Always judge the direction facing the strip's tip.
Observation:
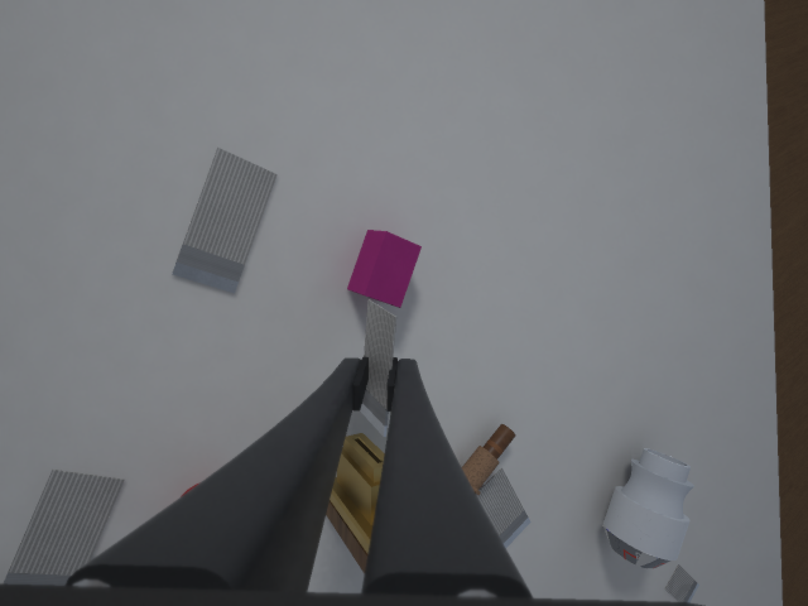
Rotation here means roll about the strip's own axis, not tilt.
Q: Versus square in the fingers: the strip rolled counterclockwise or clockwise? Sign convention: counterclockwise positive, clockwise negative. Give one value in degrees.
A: -30.6
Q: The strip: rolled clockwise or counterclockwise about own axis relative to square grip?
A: Clockwise
